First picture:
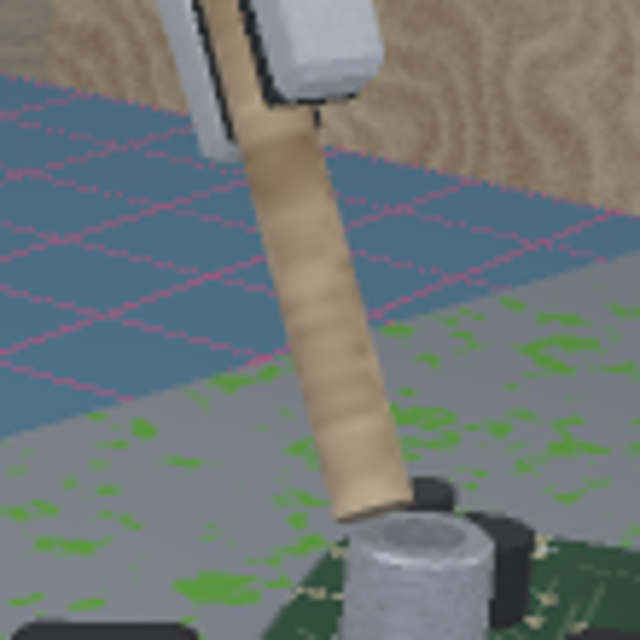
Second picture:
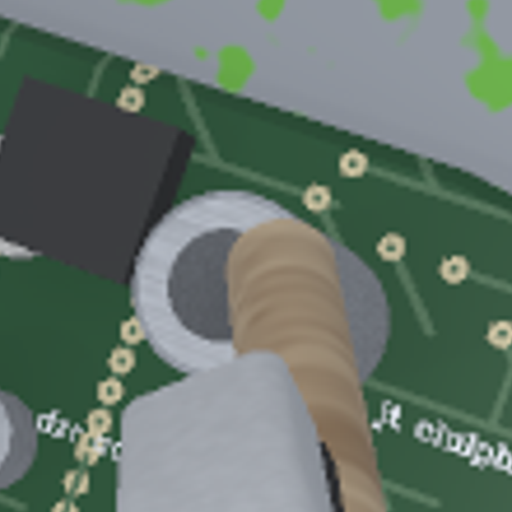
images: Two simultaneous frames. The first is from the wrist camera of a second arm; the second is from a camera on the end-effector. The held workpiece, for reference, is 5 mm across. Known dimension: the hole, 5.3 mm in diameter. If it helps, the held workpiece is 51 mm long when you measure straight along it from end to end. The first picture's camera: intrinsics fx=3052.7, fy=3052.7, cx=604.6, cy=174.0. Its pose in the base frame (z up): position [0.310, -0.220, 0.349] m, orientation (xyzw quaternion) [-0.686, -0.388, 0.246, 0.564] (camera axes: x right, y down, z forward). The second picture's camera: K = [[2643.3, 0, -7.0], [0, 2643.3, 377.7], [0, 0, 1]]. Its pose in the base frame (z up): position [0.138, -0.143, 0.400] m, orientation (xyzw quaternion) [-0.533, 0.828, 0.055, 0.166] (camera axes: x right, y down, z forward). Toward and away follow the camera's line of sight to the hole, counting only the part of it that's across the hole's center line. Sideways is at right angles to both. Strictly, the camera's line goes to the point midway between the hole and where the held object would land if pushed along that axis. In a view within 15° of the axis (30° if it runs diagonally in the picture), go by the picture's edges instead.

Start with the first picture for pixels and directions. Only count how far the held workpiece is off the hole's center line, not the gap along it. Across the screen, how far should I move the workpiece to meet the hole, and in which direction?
3 mm to the right
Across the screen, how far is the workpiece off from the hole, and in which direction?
3 mm to the left
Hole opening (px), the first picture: (422, 534)
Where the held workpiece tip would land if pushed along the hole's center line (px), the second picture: (288, 274)
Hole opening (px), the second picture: (223, 285)
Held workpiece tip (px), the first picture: (374, 512)
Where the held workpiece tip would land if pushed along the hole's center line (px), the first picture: (372, 536)
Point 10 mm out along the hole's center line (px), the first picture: (436, 379)
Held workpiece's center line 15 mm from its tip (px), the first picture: (314, 277)
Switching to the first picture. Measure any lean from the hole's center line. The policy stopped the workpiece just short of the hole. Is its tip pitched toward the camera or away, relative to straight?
Its tip is pitched toward the camera.
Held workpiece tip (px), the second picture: (281, 269)
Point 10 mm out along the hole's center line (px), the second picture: (164, 257)
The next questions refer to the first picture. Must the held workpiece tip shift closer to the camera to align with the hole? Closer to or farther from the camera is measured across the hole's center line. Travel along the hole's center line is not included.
No
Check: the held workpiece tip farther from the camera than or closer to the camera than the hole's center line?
Closer
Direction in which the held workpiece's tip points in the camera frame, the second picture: [0.04, -0.43, 0.90]
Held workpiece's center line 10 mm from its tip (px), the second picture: (295, 363)
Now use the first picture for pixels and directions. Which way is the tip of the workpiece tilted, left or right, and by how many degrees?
Right, 20 degrees
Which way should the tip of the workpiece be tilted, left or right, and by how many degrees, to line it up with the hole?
Left, 20 degrees
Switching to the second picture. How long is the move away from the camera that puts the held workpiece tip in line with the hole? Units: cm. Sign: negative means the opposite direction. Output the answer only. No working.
0.3
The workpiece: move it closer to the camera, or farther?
Farther
